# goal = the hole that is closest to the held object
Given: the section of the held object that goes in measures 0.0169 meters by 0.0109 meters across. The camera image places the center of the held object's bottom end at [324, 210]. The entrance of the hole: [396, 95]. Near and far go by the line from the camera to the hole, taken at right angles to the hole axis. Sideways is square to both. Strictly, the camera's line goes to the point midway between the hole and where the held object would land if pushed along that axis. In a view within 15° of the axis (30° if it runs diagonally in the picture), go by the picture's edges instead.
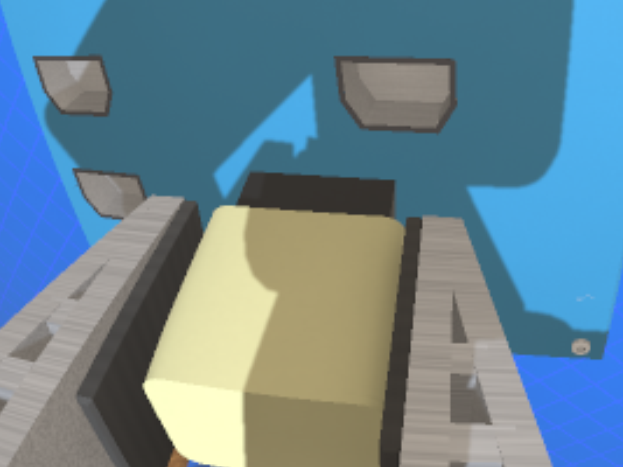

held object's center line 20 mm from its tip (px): [291, 344]
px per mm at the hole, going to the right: 6.2
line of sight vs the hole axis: 31°
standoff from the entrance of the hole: 32.8 mm
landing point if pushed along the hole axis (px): [387, 83]
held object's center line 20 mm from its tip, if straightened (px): [264, 337]

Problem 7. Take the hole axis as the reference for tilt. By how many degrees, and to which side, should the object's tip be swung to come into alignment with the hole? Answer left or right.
8 degrees, right

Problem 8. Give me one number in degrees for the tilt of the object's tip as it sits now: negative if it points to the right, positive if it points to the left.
+8°

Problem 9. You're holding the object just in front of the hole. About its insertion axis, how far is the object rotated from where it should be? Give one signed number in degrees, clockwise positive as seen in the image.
+5°

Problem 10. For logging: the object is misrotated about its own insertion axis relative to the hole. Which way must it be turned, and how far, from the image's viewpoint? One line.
counterclockwise 5 degrees

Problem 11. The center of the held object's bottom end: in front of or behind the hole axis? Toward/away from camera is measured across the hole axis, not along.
in front

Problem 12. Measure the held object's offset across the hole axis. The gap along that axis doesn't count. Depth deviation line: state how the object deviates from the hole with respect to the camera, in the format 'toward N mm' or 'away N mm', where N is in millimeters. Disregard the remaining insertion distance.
toward 1.3 mm
